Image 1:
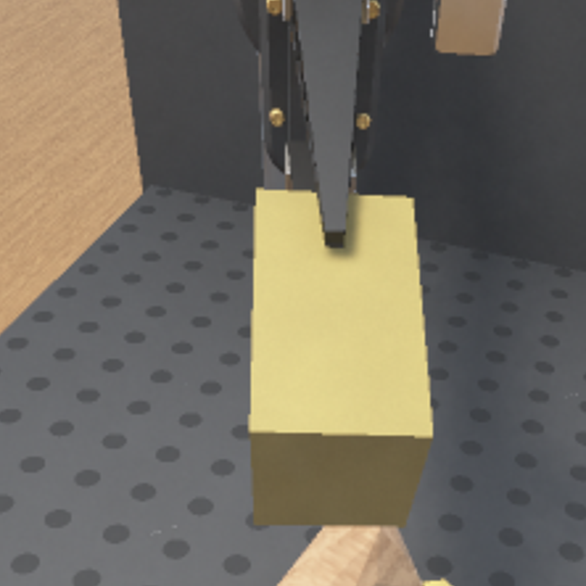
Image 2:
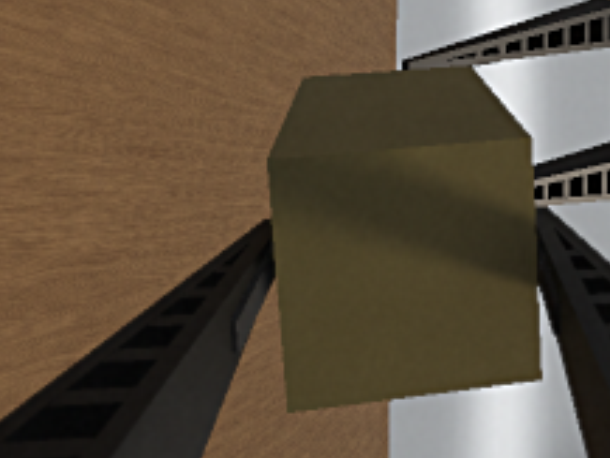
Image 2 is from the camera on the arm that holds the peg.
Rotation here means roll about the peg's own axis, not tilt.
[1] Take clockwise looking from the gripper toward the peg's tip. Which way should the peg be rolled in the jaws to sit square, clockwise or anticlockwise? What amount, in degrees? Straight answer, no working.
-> clockwise, 1°
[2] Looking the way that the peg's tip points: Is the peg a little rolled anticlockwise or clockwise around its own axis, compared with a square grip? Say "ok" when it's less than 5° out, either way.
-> ok
